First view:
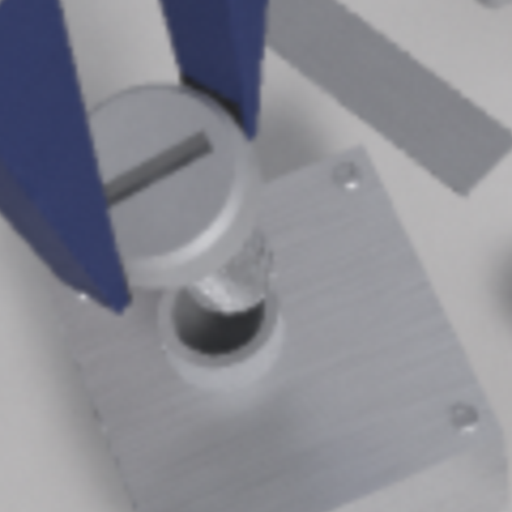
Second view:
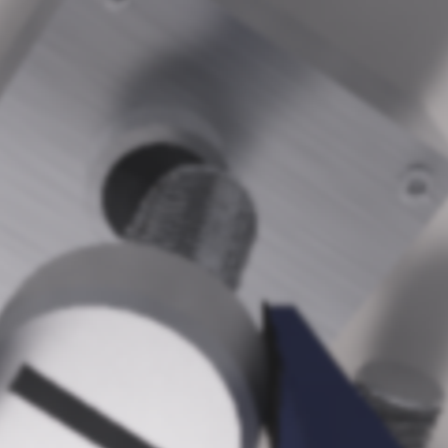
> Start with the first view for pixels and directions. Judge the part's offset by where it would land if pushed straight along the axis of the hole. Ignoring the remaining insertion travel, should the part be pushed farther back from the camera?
No.

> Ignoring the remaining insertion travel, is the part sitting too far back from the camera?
Yes.

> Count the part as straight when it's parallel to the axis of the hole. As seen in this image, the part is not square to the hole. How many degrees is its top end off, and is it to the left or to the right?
8.7 degrees, to the left

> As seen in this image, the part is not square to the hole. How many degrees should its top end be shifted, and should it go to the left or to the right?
8.7 degrees, to the right

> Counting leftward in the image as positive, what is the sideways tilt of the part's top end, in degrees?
8.7°

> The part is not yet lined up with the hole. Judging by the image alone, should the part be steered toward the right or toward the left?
Toward the left

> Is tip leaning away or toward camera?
away

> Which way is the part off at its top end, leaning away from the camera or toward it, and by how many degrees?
Toward the camera, 9.2°

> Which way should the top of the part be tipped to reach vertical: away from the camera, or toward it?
away
